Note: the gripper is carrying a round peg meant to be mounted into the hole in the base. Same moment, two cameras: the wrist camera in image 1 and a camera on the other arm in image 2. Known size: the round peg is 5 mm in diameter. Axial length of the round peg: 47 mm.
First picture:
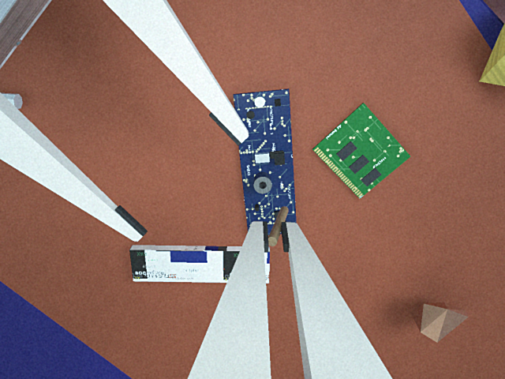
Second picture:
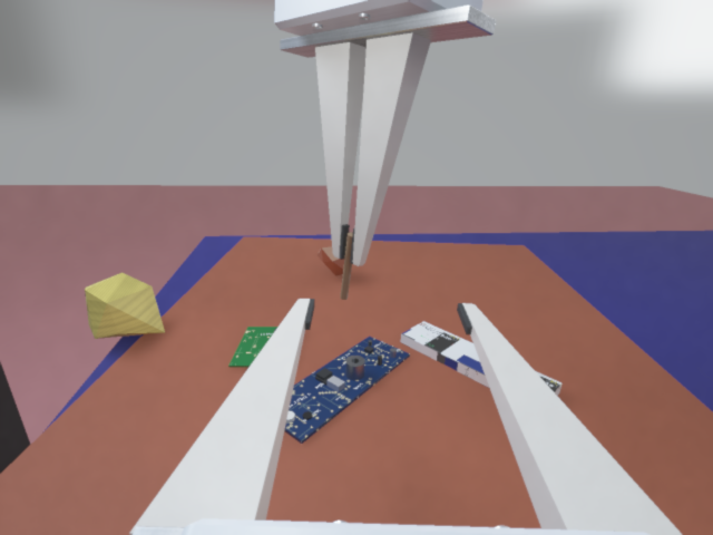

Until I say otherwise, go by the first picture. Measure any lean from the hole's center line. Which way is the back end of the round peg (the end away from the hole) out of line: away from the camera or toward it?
Toward it
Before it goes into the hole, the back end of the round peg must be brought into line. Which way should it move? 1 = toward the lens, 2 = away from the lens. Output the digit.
2
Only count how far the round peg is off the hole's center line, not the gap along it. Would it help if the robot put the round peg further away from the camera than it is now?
No
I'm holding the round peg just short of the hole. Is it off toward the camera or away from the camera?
It's off away from the camera.
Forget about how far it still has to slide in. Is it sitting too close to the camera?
No
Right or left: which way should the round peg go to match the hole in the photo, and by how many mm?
Left, 11.8 mm
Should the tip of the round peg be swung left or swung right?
It should be swung left.
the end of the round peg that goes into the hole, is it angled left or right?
right
